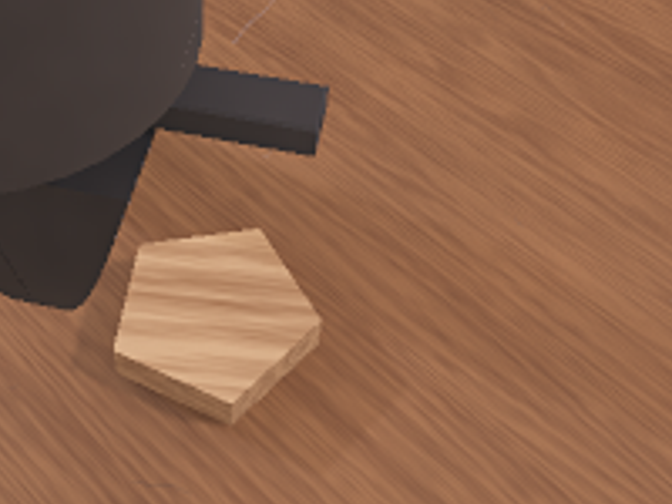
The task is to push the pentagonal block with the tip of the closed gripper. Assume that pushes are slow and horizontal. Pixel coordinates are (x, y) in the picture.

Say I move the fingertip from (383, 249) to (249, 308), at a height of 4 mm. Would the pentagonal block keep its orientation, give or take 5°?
Yes.
